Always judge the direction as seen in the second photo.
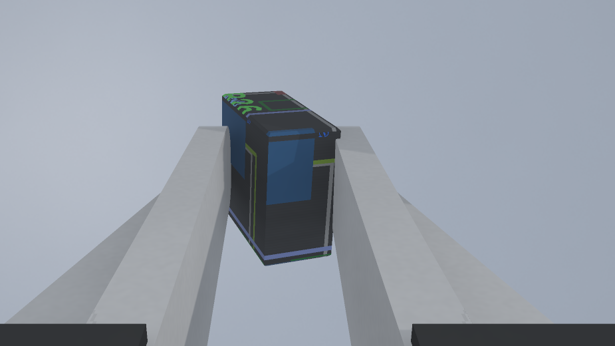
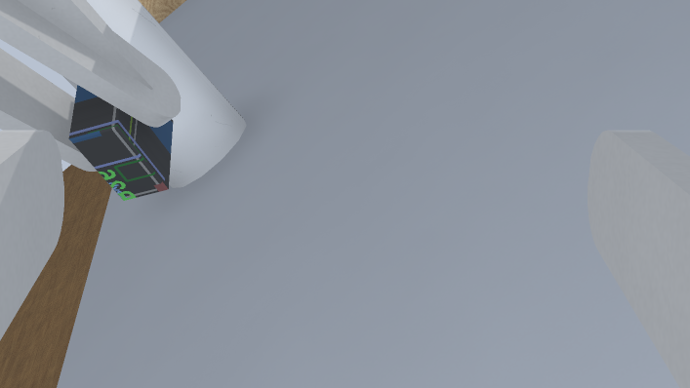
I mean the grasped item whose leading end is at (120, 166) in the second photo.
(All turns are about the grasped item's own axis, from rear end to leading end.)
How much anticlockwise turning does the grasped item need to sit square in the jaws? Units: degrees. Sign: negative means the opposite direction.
21

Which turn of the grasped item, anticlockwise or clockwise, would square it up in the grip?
anticlockwise
